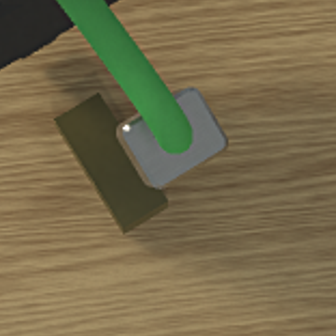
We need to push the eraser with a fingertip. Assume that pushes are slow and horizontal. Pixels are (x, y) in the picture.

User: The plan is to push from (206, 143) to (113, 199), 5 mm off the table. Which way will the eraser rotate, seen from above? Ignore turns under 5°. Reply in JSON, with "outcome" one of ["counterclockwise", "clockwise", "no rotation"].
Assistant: {"outcome": "clockwise"}
